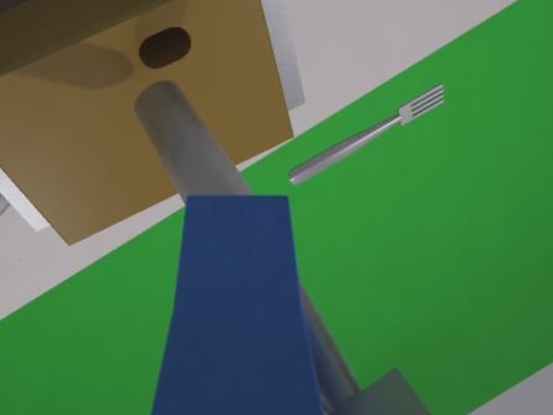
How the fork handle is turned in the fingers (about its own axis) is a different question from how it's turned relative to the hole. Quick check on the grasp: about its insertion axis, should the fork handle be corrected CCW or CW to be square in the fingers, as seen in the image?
CW
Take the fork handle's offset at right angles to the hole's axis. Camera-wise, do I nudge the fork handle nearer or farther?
nearer
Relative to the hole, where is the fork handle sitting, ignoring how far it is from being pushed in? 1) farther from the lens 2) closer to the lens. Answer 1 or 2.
1
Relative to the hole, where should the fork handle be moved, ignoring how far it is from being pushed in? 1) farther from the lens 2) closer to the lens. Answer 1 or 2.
2
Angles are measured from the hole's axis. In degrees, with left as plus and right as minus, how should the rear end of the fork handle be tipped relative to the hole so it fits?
+3.4°
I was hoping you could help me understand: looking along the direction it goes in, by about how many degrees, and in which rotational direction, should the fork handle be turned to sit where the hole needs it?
11.1° clockwise
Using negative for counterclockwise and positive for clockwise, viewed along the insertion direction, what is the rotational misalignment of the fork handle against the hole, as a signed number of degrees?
-11.1°
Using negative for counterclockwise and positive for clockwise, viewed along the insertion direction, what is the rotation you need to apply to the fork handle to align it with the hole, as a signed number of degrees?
+11.1°
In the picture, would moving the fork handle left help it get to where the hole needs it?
No
